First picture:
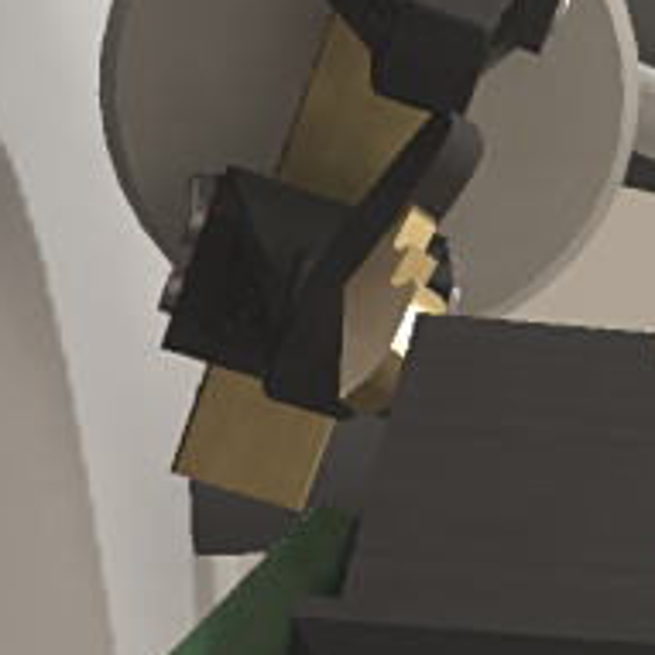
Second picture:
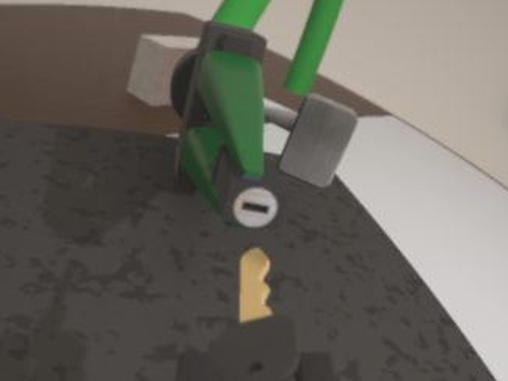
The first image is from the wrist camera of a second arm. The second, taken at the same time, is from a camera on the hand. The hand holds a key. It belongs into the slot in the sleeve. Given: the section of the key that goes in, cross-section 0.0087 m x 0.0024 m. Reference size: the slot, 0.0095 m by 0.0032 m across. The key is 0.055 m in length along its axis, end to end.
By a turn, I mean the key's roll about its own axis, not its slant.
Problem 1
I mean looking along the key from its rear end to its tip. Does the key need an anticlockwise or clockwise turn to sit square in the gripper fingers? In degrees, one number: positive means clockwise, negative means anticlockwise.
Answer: 18
